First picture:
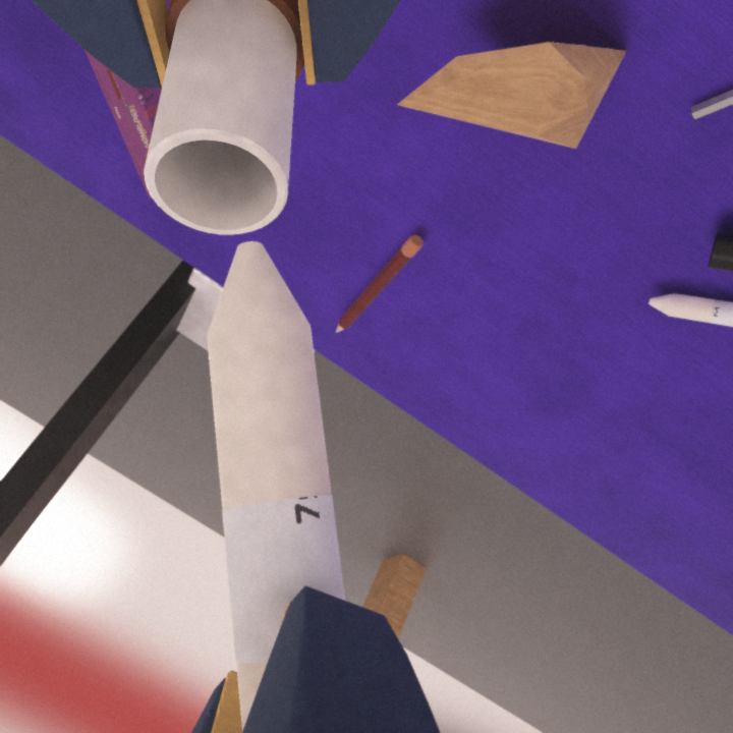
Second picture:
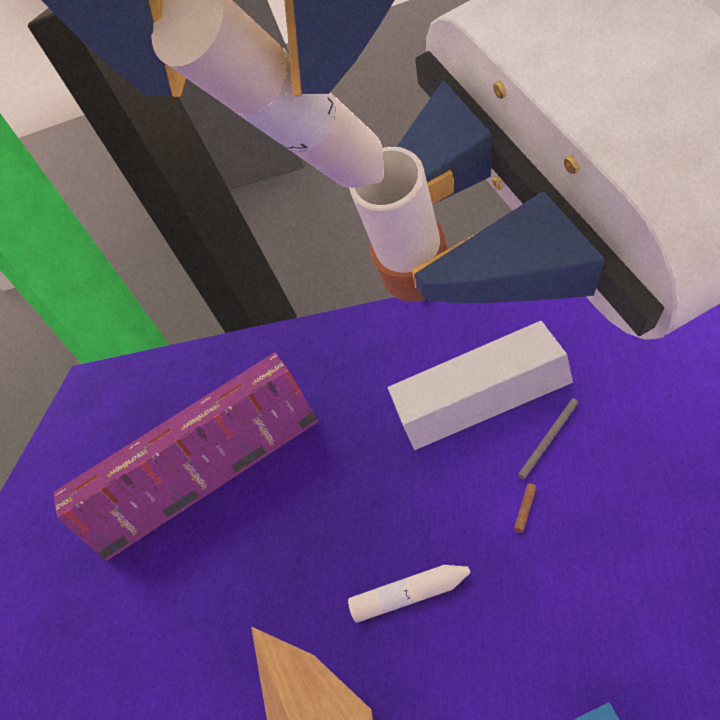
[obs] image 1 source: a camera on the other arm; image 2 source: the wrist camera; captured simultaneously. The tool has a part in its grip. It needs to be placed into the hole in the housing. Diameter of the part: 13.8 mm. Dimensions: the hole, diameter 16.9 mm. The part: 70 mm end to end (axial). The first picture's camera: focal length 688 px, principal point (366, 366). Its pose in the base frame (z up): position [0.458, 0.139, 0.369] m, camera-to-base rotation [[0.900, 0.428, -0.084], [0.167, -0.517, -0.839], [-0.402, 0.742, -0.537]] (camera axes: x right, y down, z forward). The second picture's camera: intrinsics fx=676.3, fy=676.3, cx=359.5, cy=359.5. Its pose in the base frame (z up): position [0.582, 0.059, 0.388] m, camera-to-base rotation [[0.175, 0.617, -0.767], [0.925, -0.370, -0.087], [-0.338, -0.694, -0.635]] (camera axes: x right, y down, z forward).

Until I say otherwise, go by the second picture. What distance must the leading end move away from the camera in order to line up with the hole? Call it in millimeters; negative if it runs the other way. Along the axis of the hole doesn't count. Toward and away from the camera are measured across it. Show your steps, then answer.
The second picture: leading end at (377, 176), hole at (385, 177)
The first picture: leading end at (250, 246), hole at (216, 188)
Let g be the gap along the axis, d the offset away from the second picture's camera, and s the offset to the right in the second picture
s ≈ -1.8 mm
In the second picture it looks 0.9 mm out along the axis: 0.63 g + 0.78 d + 0.01 s = 0.9
In the first picture it looks 5.5 mm across the axis (right is positive): -1.0 d - 0.05 s = 5.5
Solving: g = 8.2 mm, d = -5.4 mm
Answer: +5.4
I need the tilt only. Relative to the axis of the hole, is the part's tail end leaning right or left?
left
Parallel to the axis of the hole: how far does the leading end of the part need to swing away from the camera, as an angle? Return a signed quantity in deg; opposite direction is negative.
-12
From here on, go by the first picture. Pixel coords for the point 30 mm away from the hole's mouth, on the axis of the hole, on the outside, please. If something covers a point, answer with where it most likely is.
(191, 371)
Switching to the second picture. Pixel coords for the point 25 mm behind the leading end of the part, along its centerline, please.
(328, 136)
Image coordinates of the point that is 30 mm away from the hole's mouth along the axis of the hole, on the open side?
(358, 92)
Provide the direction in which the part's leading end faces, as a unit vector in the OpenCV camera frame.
[0.44, 0.09, 0.90]
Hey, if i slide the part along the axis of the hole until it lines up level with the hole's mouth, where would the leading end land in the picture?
(384, 195)
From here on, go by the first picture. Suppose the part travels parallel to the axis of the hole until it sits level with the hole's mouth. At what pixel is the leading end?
(254, 203)
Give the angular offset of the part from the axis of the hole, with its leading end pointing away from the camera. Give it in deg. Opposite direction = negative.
-16
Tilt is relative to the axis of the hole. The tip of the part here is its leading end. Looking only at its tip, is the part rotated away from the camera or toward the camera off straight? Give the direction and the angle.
Toward the camera, 16°
